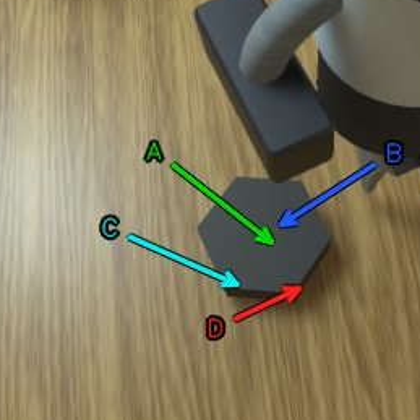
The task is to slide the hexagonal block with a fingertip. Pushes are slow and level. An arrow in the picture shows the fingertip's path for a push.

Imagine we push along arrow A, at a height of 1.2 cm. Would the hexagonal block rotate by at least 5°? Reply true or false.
false
